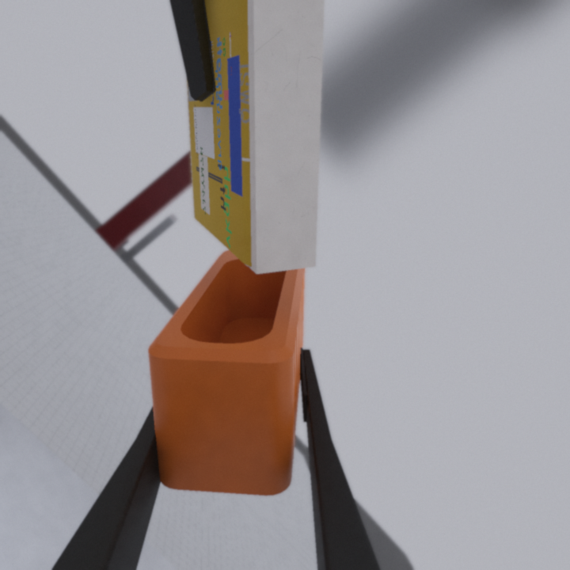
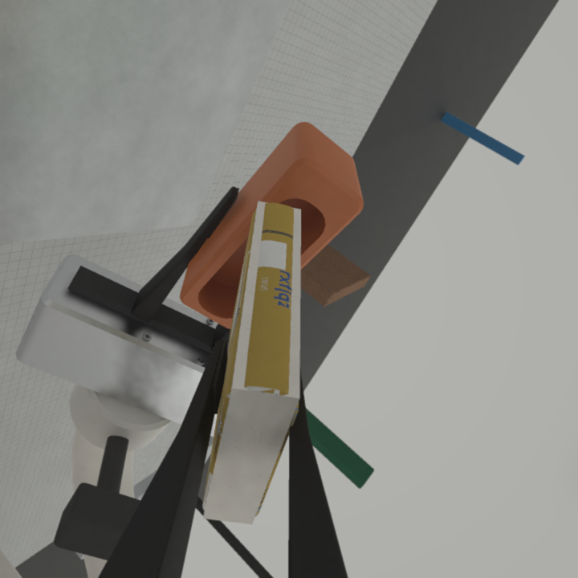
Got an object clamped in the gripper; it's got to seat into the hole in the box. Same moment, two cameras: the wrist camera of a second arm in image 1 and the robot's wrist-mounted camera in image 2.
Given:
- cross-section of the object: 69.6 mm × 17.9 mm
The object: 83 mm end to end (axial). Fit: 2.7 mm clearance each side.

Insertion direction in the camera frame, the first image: [-0.01, 0.95, 0.31]
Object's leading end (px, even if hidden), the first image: (243, 237)
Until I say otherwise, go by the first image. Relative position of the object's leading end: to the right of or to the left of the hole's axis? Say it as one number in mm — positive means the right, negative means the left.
0.1
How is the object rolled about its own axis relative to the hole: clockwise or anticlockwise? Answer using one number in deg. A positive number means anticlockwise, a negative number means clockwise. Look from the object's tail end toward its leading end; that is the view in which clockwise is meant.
27
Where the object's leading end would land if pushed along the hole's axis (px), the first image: (244, 283)
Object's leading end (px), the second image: (263, 275)
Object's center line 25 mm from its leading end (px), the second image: (258, 318)
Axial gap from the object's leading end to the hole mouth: 15.3 mm
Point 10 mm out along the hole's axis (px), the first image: (243, 259)
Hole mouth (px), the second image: (257, 264)
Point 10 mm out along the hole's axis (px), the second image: (256, 278)
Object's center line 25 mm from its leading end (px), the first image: (241, 154)
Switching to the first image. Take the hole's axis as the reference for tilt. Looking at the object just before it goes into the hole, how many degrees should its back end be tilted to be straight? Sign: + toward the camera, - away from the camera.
-2°
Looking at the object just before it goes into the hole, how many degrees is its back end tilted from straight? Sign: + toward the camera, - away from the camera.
+2°
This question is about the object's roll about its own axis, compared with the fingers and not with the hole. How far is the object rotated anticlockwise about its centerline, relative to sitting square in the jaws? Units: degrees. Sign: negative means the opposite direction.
-12
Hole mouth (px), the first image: (243, 290)
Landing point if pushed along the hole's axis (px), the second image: (264, 253)
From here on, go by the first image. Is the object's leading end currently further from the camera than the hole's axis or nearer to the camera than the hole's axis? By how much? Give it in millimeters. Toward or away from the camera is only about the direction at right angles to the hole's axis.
Further, 6.5 mm
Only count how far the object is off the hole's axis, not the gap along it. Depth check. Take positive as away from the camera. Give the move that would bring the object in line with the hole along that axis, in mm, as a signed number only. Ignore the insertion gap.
-6.5
